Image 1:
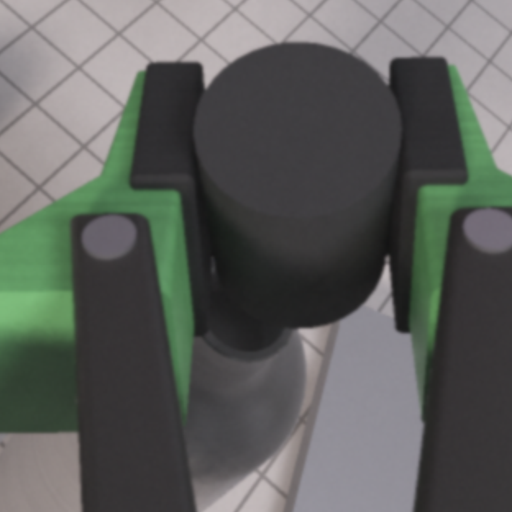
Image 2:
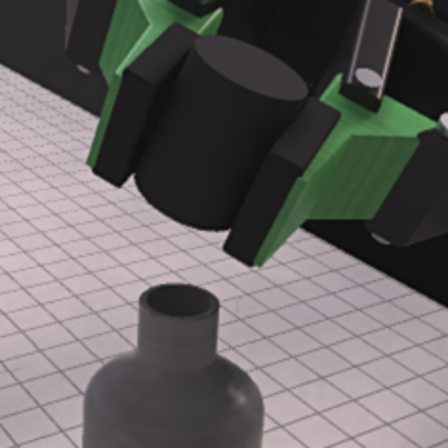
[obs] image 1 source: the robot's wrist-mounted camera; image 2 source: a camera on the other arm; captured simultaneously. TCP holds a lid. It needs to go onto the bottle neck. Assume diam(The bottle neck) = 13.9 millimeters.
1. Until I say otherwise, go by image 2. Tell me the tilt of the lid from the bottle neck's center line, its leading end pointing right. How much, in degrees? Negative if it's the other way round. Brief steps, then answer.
Leading end at [186, 196]
20 mm back along its center line: [237, 95]
If it were straight, that would be at [193, 79]
The difference has a component of 44.5 px right
At about 6.36 px/mm, that's 44.5 / 6.36 = 7.0 mm
Its top leans asin(7.0 / 20) = 20° that way, so its leading end points left
Answer: -20
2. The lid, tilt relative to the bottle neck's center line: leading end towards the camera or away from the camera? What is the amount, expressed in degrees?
Away, 8°
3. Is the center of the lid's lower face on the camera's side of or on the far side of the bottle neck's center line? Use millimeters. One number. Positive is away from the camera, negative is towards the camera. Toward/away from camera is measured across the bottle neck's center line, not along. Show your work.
Image 2: leading end at [186, 196], bottle neck at [179, 300]
Image 1: leading end at [299, 247], bottle neck at [244, 306]
Let g be the gap along the axis, d the offset away from image 2's camera, and s the offset to the right in image 2
s ≈ 0.3 mm
In image 2 it looks 17.0 mm out along the axis: 0.89 g + 0.46 d = 17.0
In image 1 it looks 0.3 mm across the axis (right is positive): 0.83 d - 0.55 s = 0.3
Solving: g = 18.8 mm, d = 0.6 mm
Answer: 0.6
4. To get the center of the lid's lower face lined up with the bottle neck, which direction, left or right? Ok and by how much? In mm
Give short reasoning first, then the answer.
Leading end at [186, 196], bottle neck at [179, 300]
Gap along the axis ≈ 18.9 mm
Pushed straight on, it lands at [181, 299]
Its miss has a component of 1.9 px right
Scale that way ≈ 5.86 px/mm
Offset = 1.9 / 5.86 = 0.3 mm
Answer: Left, 0.3 mm
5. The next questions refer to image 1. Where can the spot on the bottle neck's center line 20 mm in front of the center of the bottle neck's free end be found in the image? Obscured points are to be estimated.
[304, 238]
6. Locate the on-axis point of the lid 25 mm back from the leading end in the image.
[297, 126]
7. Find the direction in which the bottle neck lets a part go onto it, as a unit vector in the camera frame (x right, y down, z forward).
[-0.35, 0.55, 0.76]
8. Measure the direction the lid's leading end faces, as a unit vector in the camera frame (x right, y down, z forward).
[0.03, 0.60, 0.80]
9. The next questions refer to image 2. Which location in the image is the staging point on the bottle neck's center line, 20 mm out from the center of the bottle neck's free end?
[185, 191]
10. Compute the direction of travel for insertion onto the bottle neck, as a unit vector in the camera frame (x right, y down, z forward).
[-0.03, 0.95, 0.32]
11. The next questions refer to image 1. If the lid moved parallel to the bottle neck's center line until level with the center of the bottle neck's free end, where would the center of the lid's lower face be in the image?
[243, 310]
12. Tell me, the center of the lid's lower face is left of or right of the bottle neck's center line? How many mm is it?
Left, 0.1 mm
